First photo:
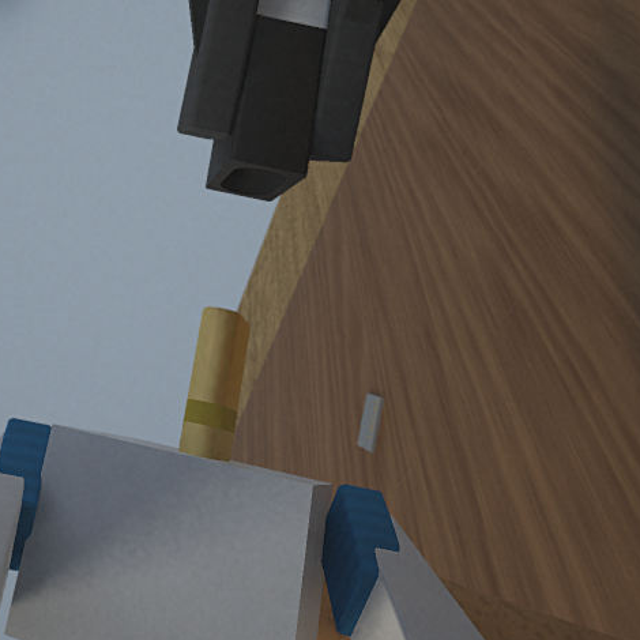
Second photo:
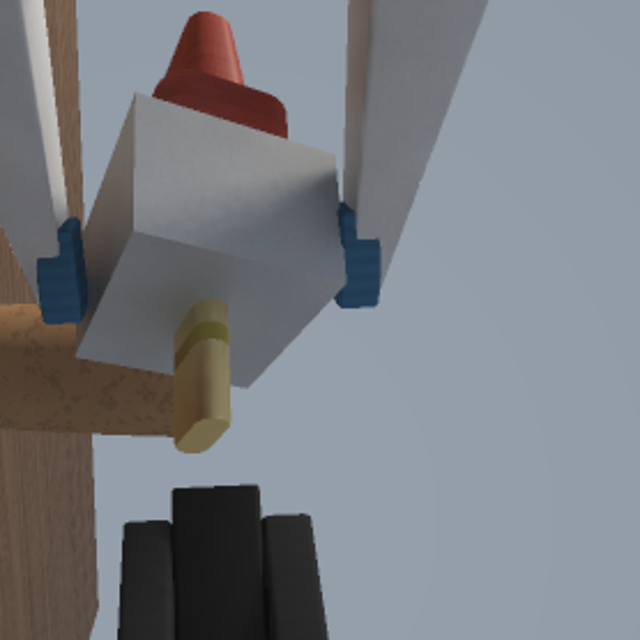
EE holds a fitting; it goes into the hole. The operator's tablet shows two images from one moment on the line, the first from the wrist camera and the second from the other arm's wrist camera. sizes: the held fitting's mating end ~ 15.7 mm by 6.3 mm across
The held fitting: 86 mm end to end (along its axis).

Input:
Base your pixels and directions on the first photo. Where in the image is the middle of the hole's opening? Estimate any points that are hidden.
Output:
(251, 182)
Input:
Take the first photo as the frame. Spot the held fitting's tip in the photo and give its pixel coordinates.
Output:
(227, 316)
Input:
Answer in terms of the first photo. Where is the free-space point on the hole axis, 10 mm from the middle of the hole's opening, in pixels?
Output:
(242, 243)
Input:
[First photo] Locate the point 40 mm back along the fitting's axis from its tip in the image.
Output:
(185, 577)
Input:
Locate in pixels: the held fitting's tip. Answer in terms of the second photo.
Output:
(201, 436)
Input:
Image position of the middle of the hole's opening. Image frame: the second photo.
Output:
(216, 518)
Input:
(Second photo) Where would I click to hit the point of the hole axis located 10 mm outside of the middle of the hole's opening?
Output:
(213, 457)
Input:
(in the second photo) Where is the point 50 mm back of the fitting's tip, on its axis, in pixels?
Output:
(198, 200)
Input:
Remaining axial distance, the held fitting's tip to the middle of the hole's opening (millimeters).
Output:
20.7 mm
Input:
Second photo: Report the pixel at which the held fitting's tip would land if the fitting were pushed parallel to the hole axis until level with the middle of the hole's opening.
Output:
(206, 549)
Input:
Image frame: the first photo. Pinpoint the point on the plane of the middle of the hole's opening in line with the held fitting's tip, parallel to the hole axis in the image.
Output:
(246, 199)
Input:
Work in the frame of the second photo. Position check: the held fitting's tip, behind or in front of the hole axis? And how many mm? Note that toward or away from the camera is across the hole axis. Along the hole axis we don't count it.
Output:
Behind, 12.2 mm
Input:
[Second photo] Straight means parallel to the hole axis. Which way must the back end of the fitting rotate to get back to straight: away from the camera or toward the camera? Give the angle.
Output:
Away from the camera, 5°
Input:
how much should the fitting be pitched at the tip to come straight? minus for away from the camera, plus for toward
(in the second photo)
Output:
+5°
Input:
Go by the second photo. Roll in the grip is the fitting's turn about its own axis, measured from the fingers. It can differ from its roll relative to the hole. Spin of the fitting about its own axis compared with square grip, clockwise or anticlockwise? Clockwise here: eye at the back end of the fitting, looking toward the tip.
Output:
Anticlockwise
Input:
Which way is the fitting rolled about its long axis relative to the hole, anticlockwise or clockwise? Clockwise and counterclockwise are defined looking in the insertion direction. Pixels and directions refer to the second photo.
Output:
Anticlockwise
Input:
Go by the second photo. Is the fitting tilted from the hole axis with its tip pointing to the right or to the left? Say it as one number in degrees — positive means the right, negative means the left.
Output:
-1
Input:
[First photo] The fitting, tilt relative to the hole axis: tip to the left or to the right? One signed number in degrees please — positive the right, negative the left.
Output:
0
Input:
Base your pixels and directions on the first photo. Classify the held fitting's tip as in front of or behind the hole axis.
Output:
Behind
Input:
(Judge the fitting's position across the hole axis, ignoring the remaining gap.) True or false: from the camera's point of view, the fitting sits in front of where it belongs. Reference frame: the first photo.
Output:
False
